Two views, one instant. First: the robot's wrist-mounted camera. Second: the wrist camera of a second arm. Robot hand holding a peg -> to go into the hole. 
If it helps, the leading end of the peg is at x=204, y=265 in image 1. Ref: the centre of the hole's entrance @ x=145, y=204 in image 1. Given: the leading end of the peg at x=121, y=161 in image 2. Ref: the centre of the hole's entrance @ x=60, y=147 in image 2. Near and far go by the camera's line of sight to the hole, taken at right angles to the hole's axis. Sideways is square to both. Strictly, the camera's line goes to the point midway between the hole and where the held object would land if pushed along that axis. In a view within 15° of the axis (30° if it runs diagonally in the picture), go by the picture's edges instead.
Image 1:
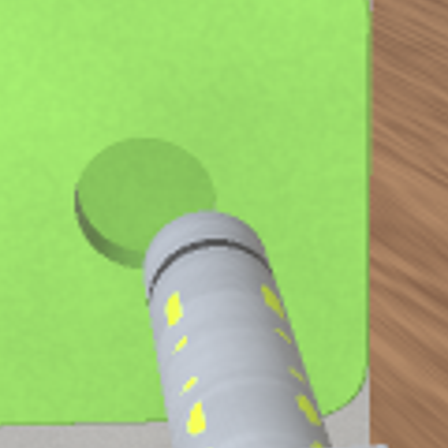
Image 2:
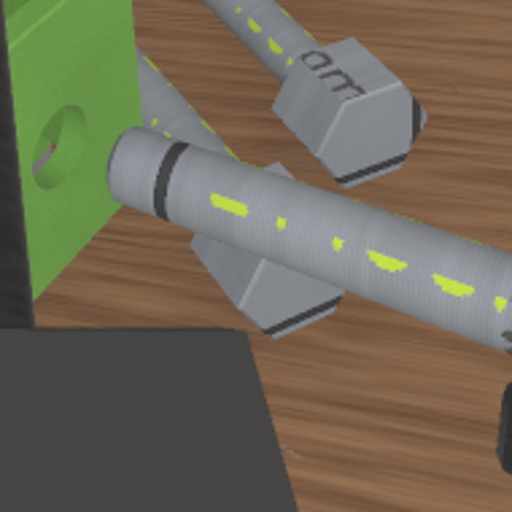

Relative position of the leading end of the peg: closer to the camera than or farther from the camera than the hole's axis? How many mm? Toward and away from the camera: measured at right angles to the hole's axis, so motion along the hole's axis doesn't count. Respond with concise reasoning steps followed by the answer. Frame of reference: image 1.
Image 1: tip at x=204, y=265, hole at x=145, y=204
Image 2: tip at x=121, y=161, hole at x=60, y=147
Let g be the gap along the axis, d the offset away from image 1's camera, and s the offset to the right in image 1
s ≈ 5.3 mm
In image 1 it looks 4.5 mm out along the axis: 0.36 g + 0.93 d - 0.04 s = 4.5
In image 2 it looks 8.4 mm out along the axis: 0.87 g + 0.36 d + 0.35 s = 8.4
Solving: g = 6.5 mm, d = 2.6 mm
=> Farther, 2.6 mm
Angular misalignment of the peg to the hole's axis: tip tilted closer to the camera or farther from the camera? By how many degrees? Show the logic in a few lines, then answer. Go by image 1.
If it were straight, the peg would be seen about 23° from end-on
It's seen about 21° from end-on
Its rear end leans 23 - 21 = 2° closer to the camera, so its tip points farther from the camera
=> Farther, 2 degrees
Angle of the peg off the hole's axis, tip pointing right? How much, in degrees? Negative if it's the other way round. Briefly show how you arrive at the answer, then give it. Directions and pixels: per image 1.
Tip at x=204, y=265
30 mm back along its center line: x=243, y=418
If it were straight, that would be at x=199, y=432
The difference has a component of 43.1 px right
At about 14.38 px/mm, that's 43.1 / 14.38 = 3.0 mm
Its rear end leans asin(3.0 / 30) = 6° that way, so its tip points left
=> -6
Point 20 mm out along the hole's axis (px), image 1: x=135, y=298
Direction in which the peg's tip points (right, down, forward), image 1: [-0.17, -0.37, 0.91]
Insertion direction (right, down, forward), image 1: [-0.07, -0.40, 0.91]
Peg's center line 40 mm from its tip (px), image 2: x=423, y=271
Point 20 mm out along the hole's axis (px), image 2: x=185, y=210
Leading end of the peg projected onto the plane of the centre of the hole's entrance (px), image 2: x=84, y=142
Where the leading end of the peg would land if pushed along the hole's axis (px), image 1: x=205, y=237
